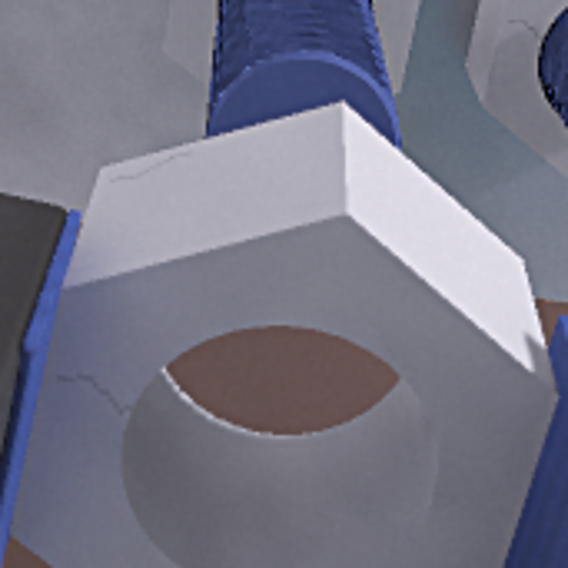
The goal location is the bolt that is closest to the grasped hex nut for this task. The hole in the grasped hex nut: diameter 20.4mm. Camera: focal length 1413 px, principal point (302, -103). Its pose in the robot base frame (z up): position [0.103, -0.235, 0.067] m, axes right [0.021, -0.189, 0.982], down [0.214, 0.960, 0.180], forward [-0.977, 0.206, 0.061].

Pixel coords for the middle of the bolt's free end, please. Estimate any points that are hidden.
(303, 147)
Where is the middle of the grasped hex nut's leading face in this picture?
(285, 319)
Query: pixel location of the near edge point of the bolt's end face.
(300, 59)
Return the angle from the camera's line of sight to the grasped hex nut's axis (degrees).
32°
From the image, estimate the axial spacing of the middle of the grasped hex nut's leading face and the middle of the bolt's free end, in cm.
3.21 cm
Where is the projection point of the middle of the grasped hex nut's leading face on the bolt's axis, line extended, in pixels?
(312, 310)
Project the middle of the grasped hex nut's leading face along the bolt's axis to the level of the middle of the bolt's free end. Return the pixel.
(281, 153)
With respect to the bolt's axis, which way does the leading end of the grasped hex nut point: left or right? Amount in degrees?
Right, 2°
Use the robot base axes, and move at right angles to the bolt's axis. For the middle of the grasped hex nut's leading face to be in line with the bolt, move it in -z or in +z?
+z
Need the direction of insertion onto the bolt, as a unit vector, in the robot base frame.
[-1.00, 0.00, 0.00]
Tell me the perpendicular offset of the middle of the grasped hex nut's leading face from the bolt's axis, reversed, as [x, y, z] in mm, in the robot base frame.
[0.0, -1.1, 1.9]
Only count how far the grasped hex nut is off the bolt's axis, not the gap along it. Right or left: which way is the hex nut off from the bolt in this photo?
It's off to the left.
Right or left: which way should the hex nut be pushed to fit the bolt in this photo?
It should be pushed to the right.
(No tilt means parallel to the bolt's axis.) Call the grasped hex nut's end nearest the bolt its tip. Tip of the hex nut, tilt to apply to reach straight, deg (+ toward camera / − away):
-3°
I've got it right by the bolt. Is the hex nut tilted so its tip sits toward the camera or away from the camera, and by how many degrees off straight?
Tip toward the camera, 3°
